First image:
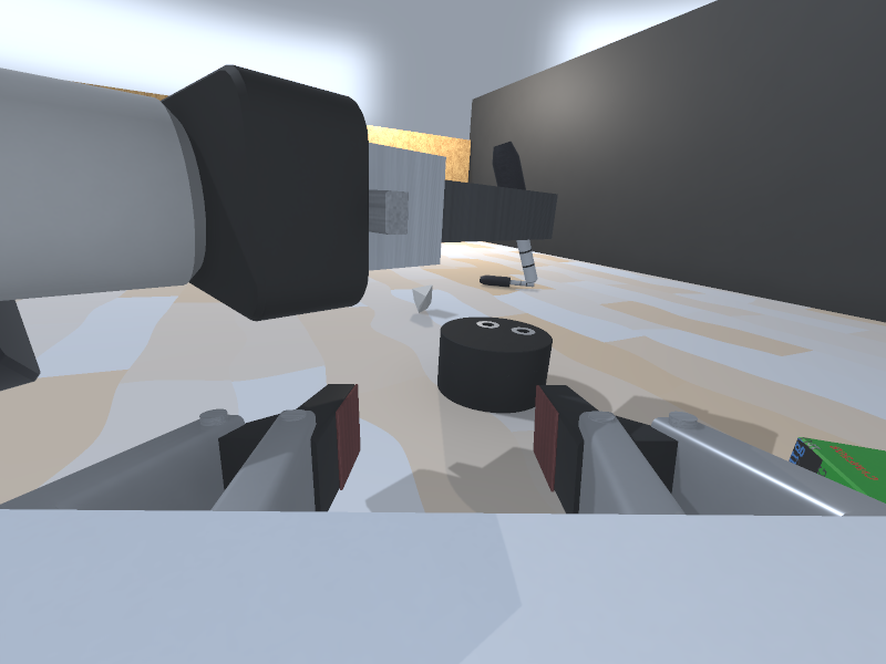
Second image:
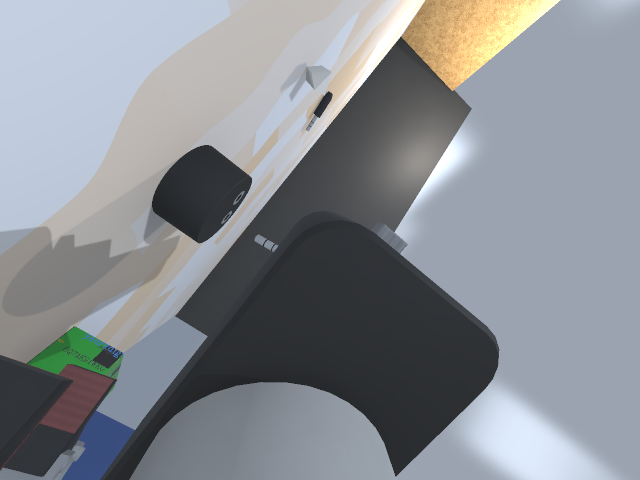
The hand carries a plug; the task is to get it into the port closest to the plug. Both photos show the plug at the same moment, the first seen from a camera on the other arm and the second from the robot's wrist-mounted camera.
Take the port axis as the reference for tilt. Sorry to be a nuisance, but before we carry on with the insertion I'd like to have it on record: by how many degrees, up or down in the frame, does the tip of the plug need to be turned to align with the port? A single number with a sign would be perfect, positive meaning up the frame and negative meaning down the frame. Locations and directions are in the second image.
+6°
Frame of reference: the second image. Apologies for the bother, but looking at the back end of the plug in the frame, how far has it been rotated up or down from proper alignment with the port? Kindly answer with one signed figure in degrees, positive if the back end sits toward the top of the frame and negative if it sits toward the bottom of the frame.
+6°
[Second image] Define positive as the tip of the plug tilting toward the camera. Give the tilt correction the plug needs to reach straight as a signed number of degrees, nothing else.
20
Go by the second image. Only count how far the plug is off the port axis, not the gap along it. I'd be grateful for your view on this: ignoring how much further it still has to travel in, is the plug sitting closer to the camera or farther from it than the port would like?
farther
